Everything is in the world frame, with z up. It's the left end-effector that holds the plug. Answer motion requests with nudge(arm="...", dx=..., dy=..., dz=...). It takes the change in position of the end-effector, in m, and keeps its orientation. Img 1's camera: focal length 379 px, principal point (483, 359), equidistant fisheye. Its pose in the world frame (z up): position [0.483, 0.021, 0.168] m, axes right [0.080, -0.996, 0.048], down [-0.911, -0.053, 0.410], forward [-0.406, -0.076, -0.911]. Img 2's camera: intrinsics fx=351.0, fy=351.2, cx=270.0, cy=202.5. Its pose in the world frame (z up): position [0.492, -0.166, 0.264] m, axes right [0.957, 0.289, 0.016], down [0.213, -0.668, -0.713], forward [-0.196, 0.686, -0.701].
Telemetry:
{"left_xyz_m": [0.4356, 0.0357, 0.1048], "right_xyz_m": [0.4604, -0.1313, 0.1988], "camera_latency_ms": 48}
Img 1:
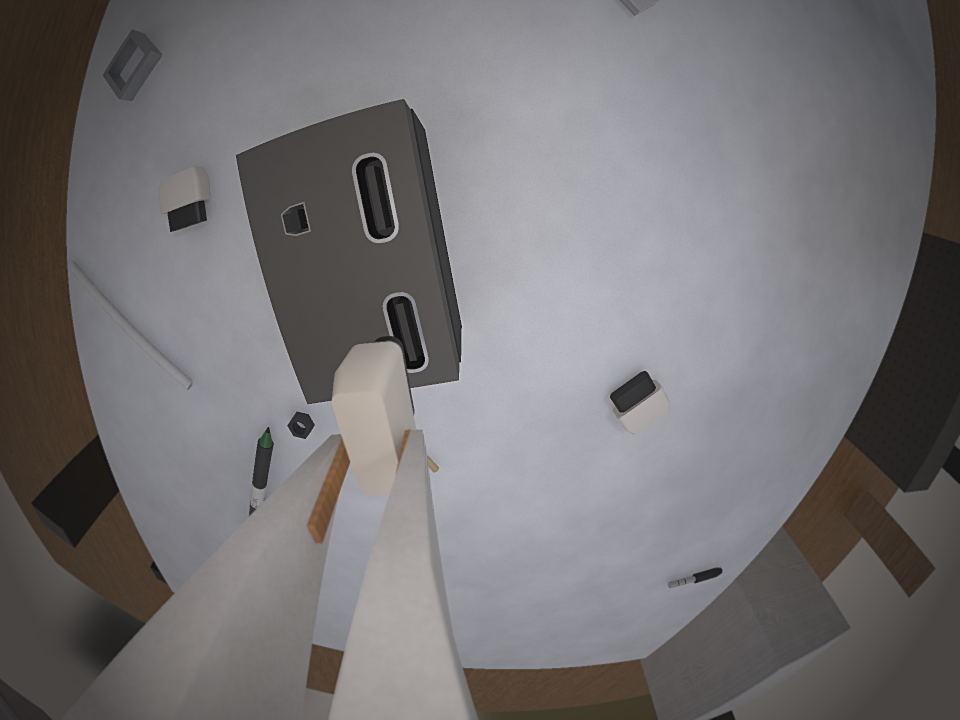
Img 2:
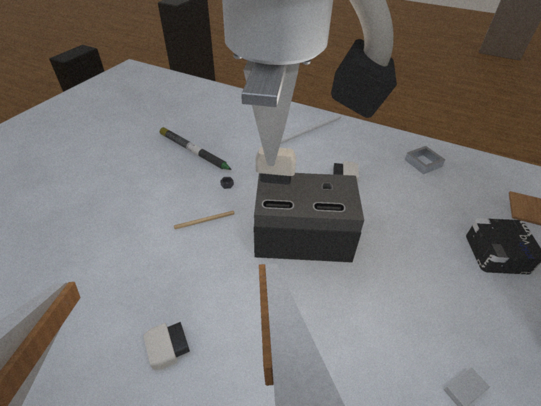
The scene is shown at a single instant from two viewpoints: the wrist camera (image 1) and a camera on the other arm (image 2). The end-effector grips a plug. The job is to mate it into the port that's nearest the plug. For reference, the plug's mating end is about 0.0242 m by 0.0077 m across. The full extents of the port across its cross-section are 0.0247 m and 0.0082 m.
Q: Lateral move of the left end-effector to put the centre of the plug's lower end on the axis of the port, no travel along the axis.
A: nudge(arm="left", dx=0.0026, dy=0.0007, dz=0.0000)
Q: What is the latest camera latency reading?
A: 48 ms
